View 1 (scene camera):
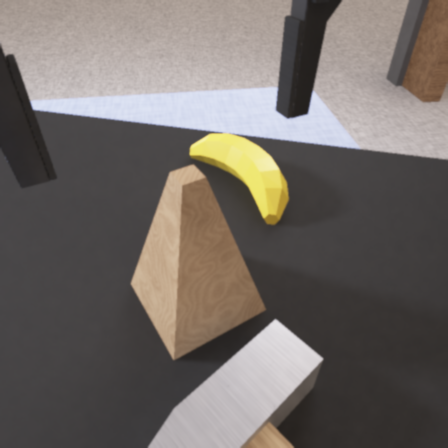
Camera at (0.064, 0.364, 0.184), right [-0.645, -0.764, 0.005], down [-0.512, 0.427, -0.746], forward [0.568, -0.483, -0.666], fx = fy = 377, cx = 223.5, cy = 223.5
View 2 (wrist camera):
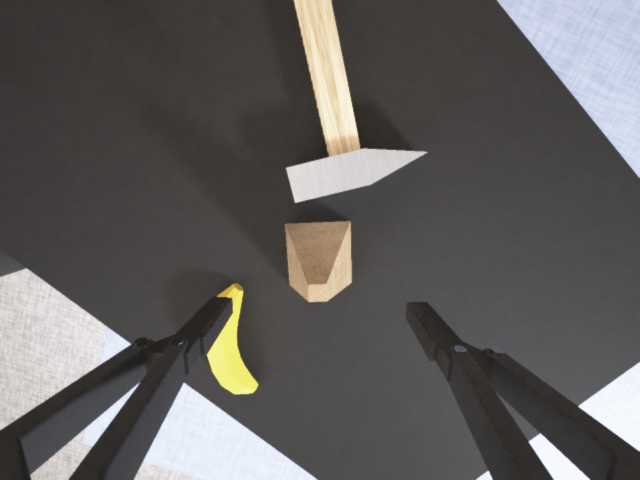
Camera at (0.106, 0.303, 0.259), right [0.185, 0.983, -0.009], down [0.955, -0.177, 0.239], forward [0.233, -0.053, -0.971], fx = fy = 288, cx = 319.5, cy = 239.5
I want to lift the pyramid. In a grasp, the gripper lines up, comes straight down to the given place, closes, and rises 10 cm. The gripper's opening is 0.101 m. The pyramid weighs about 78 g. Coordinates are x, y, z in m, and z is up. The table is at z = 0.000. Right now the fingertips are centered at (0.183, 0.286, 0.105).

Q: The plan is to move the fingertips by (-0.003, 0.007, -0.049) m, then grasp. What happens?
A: It's held firmly, and lifts cleanly.

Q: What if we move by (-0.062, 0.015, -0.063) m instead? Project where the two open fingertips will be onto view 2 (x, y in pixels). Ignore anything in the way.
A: (256, 187) and (392, 190)

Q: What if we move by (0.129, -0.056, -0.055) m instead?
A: (227, 417) and (341, 420)

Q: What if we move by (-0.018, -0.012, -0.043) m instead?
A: (228, 257) and (369, 261)
